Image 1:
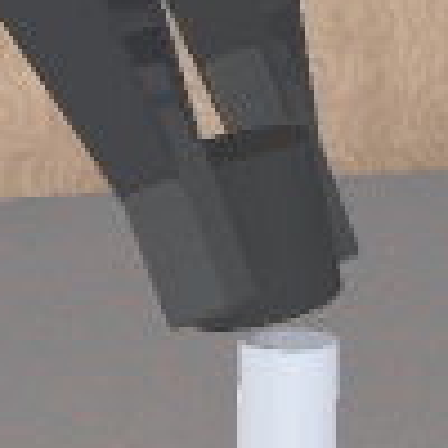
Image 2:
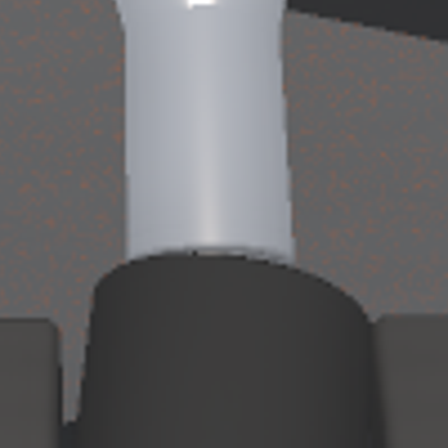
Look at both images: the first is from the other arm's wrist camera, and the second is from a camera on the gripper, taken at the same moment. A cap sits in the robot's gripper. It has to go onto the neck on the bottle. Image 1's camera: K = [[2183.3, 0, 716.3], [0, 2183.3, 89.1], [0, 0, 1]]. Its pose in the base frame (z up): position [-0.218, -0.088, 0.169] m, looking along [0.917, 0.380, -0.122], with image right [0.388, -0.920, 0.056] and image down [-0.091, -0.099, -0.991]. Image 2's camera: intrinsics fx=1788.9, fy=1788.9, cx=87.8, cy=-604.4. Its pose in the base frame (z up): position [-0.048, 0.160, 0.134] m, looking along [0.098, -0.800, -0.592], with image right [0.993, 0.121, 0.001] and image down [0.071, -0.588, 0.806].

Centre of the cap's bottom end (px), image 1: (266, 305)
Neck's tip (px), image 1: (289, 339)
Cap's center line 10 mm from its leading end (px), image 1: (246, 215)
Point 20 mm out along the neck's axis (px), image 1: (295, 153)
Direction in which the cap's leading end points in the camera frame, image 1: [0.17, 0.97, 0.20]
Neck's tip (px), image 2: (210, 264)
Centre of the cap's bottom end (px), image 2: (231, 310)
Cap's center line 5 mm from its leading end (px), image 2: (224, 400)
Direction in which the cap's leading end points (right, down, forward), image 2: [0.14, -0.67, 0.73]
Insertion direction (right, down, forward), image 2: [0.00, -0.81, 0.59]
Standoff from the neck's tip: 3 mm
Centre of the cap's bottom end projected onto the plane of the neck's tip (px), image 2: (229, 253)
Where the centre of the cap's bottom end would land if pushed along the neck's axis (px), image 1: (265, 333)
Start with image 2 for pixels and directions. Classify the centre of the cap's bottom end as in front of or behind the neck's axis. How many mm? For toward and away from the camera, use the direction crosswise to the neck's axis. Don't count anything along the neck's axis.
3 mm in front
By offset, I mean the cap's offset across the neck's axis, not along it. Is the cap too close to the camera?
Yes.
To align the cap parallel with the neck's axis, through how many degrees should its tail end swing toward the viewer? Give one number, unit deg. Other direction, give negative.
-12
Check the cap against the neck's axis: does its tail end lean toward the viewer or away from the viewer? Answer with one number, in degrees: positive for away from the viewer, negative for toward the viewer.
-12
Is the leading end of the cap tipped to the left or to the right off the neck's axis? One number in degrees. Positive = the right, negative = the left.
7
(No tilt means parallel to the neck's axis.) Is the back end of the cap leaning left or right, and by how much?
Left, 7°
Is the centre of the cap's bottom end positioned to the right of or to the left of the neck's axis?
Right
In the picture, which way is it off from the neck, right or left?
right
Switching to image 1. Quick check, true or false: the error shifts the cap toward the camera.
False
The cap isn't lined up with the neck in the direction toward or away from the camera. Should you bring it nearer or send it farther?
Nearer
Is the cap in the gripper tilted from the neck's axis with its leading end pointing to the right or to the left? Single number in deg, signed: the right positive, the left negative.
13
